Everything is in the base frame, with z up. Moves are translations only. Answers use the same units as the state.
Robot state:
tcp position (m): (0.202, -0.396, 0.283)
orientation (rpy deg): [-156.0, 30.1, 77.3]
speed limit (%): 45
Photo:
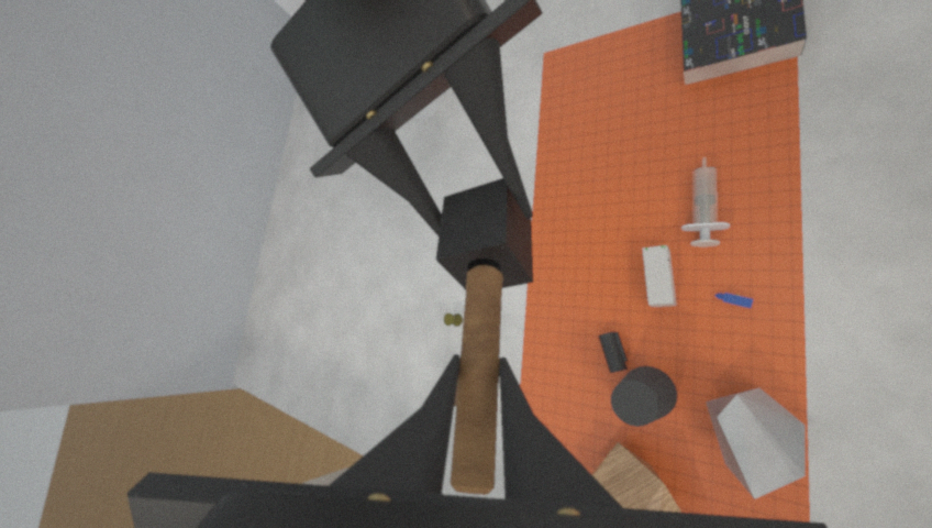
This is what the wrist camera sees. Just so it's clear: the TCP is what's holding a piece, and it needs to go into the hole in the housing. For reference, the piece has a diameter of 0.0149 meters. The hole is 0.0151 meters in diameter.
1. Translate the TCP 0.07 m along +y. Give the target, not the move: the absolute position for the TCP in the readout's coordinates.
(0.202, -0.326, 0.283)
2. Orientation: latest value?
[-156.0, 30.1, 77.3]
